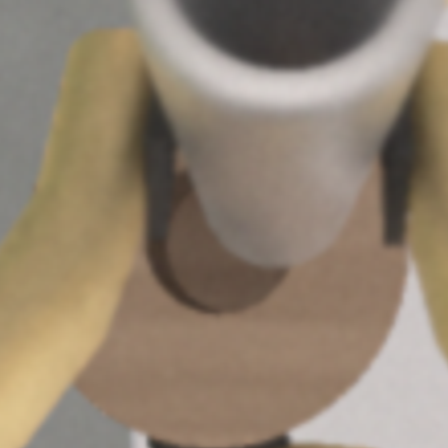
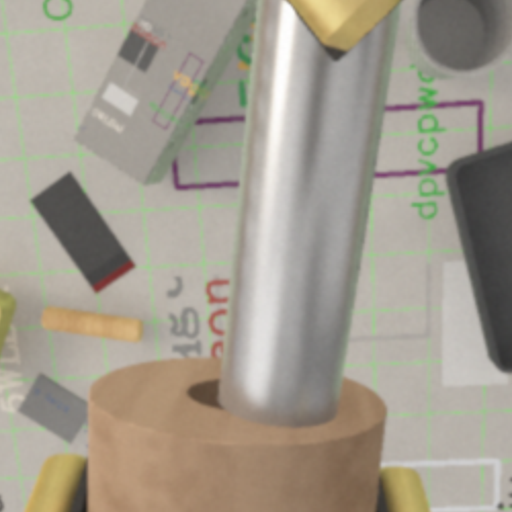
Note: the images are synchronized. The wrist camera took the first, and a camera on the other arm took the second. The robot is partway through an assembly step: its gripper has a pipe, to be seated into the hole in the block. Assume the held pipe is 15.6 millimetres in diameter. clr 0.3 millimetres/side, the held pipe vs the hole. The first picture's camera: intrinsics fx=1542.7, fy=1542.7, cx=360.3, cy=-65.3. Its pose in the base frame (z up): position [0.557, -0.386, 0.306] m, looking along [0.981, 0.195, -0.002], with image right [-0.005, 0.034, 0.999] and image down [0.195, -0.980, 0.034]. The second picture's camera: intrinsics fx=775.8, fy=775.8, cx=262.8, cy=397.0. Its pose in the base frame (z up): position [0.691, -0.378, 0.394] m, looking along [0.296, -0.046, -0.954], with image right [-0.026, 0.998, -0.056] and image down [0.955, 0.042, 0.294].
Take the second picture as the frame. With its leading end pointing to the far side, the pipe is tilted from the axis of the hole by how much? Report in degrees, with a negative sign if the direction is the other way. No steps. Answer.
4

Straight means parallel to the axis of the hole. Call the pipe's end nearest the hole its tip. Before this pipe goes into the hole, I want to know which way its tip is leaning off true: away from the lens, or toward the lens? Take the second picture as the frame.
Away from the lens

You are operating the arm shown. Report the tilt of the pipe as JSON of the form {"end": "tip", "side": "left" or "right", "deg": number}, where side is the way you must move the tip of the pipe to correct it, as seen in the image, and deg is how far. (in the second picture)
{"end": "tip", "side": "right", "deg": 3}

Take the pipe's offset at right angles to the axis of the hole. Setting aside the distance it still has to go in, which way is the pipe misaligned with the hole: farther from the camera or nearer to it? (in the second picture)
Nearer

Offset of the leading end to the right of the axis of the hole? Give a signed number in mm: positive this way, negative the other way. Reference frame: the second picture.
4.4
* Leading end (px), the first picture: (277, 191)
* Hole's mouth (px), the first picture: (220, 235)
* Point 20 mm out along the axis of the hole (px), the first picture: (200, 225)
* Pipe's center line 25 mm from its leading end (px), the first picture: (278, 158)
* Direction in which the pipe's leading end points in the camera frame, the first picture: [-0.06, 0.28, 0.96]
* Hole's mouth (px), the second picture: (245, 394)
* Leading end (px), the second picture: (278, 403)
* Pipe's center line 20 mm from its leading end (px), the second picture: (297, 249)
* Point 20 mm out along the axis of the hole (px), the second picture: (255, 246)
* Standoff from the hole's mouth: 0.8 mm
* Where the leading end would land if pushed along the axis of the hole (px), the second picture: (277, 409)
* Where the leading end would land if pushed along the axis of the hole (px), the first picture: (277, 192)

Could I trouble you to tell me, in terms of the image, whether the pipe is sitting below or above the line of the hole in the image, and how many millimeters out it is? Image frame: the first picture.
Above, 4.4 mm

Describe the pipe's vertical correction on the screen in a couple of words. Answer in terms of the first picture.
Move it down
